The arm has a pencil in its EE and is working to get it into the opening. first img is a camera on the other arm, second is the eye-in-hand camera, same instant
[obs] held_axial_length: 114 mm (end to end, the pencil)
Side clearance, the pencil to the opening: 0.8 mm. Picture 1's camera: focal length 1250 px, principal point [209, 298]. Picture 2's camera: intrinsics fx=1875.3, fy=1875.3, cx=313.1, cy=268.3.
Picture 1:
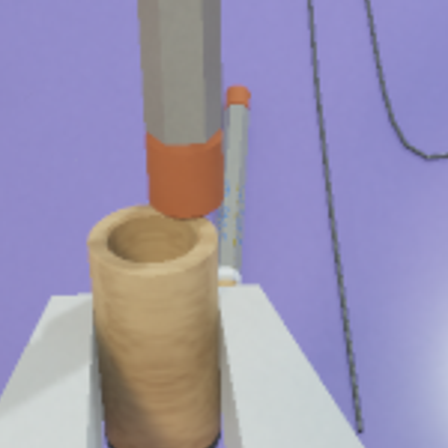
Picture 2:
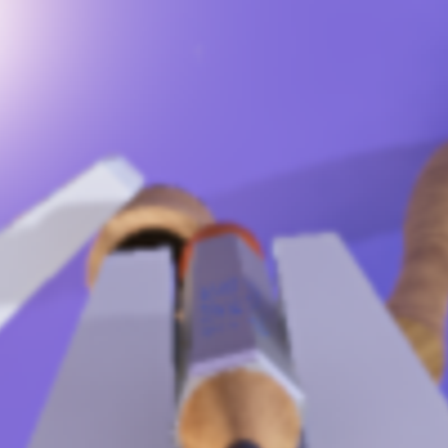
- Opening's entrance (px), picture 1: [152, 236]
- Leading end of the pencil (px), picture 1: [186, 204]
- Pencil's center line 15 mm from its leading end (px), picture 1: [182, 102]
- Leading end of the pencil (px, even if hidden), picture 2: [222, 260]
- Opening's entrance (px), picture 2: [154, 273]
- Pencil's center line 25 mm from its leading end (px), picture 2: [225, 287]
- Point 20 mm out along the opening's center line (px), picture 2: [150, 295]
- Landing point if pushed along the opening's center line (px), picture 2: [222, 260]
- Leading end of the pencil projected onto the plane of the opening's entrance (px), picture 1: [186, 205]
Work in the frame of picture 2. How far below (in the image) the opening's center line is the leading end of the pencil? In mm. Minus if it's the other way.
-1.5
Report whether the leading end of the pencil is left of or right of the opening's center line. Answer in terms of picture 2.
Right
